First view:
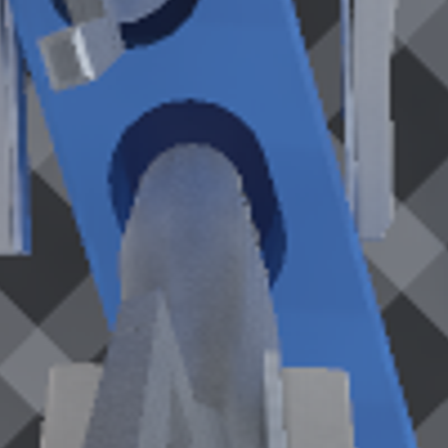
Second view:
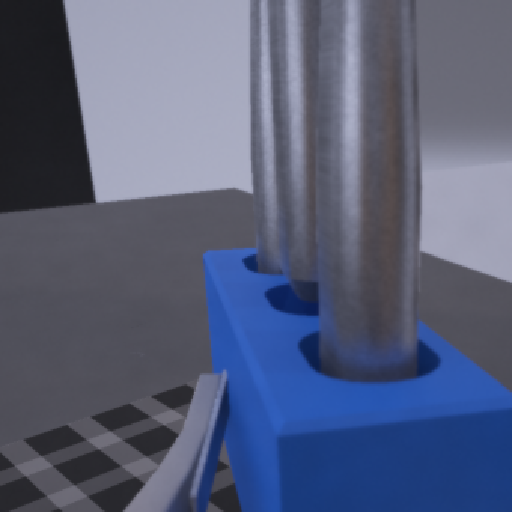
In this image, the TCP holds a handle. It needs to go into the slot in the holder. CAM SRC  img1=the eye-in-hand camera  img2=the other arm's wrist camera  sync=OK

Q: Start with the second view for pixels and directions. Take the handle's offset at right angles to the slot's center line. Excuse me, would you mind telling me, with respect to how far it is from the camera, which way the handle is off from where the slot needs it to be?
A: Too far from the camera
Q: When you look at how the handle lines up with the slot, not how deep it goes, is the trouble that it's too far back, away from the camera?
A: Yes
